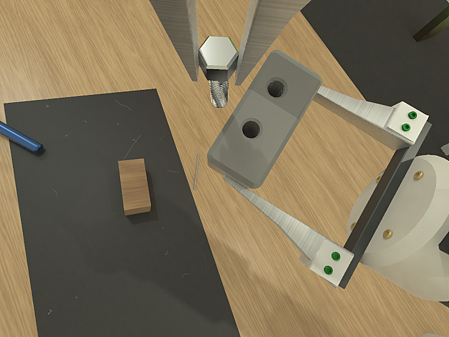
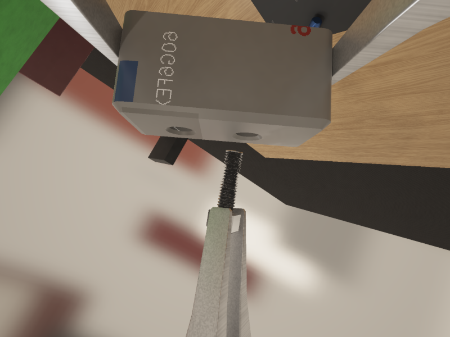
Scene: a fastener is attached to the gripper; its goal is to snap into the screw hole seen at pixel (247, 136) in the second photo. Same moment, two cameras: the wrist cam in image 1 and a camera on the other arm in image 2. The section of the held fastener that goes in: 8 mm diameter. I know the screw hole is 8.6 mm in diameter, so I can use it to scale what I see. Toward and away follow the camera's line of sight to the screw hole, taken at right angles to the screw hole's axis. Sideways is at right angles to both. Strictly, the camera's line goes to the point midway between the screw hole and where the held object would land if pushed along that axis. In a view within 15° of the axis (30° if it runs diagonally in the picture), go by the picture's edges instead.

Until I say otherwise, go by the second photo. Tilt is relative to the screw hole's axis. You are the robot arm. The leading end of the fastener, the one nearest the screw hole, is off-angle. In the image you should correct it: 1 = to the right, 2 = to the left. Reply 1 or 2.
2

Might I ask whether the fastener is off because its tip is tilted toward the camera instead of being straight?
Yes

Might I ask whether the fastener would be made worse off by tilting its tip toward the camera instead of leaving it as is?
Yes

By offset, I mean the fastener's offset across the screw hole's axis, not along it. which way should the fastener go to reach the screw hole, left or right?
right

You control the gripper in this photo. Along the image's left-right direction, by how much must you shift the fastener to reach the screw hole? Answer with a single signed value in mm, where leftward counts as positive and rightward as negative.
-5 mm

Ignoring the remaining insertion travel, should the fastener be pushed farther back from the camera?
No.
